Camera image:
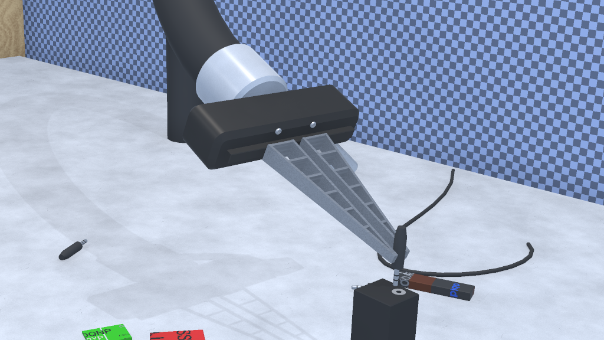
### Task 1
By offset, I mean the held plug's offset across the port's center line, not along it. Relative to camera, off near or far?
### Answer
Far
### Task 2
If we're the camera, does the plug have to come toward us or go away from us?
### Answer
toward us
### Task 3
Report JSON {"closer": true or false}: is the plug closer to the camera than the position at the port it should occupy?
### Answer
{"closer": false}
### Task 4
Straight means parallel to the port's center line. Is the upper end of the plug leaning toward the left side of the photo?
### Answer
No
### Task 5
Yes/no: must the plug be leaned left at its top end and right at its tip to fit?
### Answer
yes
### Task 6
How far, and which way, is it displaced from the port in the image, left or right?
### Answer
2.8 mm left
